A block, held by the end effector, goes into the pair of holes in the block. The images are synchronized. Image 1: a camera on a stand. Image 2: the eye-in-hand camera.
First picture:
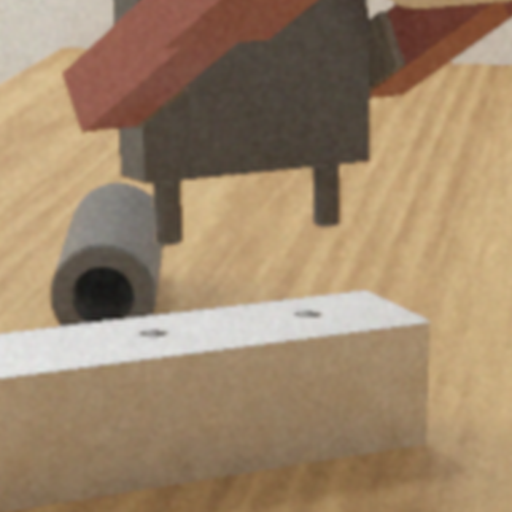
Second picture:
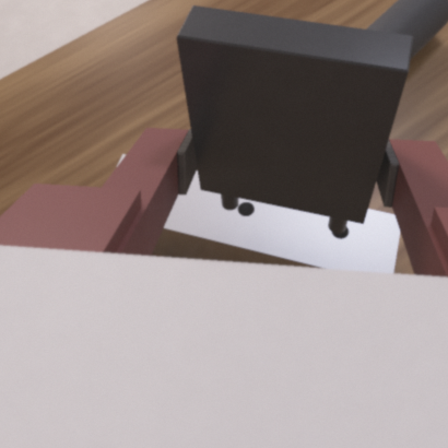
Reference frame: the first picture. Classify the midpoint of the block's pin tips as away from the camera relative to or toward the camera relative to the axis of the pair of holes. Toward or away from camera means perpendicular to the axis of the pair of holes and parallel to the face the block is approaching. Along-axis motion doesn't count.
Toward
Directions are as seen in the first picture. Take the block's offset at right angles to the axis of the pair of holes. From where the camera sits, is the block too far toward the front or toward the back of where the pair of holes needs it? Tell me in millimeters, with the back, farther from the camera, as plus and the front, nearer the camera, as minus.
-10 mm
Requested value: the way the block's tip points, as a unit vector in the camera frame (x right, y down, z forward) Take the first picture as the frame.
[0.01, 0.97, 0.23]
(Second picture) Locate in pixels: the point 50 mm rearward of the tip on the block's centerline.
(289, 104)
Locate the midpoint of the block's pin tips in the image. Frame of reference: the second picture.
(282, 215)
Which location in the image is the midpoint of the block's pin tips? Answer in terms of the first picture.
(249, 234)
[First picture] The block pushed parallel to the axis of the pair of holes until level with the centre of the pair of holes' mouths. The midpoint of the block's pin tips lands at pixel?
(249, 337)
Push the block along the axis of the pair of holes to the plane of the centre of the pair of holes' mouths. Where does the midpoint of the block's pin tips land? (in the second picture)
(280, 244)
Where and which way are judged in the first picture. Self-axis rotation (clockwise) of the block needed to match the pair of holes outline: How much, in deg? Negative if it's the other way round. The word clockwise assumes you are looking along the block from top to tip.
1.0
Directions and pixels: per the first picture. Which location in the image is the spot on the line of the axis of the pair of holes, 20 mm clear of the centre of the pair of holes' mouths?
(233, 228)
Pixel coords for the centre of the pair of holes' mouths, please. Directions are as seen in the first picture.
(232, 323)
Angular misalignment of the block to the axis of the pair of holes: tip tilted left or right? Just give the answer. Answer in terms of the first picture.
Right
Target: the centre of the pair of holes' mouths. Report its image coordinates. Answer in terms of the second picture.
(292, 219)
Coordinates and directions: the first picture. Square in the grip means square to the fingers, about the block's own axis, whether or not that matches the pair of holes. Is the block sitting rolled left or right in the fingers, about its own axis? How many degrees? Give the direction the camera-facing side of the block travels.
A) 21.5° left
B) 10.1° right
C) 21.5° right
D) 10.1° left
D
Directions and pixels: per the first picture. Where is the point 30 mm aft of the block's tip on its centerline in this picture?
(245, 82)
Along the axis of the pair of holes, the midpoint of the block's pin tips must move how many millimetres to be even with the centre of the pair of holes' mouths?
21 mm
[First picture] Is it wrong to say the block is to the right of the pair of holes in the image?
No
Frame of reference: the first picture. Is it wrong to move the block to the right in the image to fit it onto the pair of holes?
Yes
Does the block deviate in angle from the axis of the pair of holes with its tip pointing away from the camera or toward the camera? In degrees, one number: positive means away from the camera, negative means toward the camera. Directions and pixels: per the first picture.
-2.8
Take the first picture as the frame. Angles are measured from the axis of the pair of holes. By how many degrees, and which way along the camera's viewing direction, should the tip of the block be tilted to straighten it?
2.8° away from the camera
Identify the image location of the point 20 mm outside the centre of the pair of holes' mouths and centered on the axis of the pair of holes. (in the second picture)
(294, 190)
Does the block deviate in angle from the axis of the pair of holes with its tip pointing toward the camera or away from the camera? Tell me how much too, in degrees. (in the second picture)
Toward, 3.5°
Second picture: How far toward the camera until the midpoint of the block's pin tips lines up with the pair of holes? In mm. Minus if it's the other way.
-10
